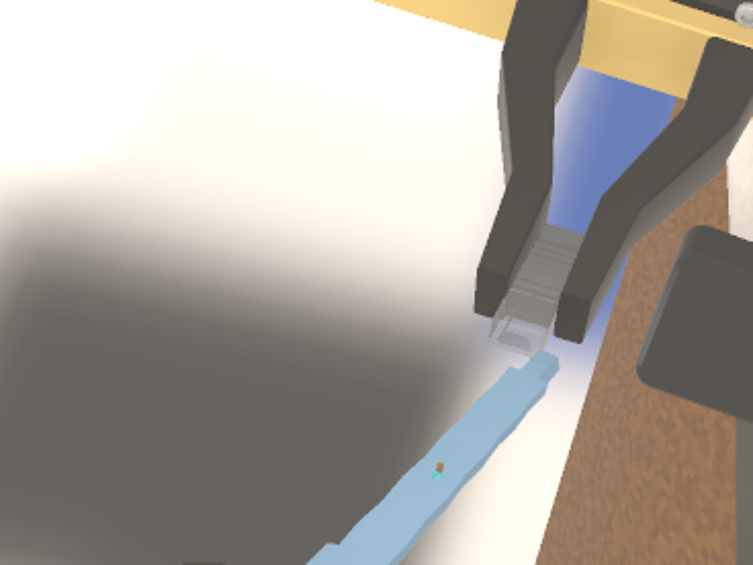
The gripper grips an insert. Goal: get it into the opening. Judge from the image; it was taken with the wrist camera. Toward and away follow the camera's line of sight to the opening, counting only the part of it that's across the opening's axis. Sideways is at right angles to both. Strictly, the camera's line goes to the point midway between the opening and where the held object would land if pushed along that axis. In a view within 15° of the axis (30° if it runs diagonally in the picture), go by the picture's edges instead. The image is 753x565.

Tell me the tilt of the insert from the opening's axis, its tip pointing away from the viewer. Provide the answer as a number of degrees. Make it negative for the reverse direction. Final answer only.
4

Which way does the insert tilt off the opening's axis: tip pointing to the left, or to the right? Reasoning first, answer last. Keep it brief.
Tip at [547, 358]
30 mm back along its center line: [416, 501]
If it were straight, that would be at [466, 542]
The difference has a component of 62.5 px to the left
At about 9.36 px/mm, that's 62.5 / 9.36 = 6.7 mm
Its tail end leans asin(6.7 / 30) = 13° that way, so its tip points to the right
So: Right

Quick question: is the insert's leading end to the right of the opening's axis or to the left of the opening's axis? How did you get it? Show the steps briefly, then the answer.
Tip at [547, 358], opening at [515, 340]
Gap along the axis ≈ 1.5 mm
Pushed straight in, it lands at [551, 350]
Its miss has a component of 36.6 px to the right
Scale that way ≈ 7.37 px/mm
Offset = 36.6 / 7.37 = 5.0 mm
So: Right
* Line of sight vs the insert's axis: 41°
